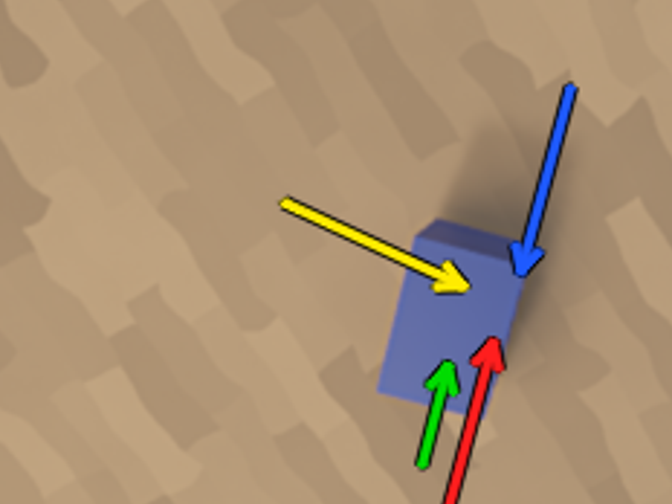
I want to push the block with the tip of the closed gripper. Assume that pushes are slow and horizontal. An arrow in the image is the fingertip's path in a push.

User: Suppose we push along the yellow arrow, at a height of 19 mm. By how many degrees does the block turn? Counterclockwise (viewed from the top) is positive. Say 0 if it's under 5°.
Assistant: -47
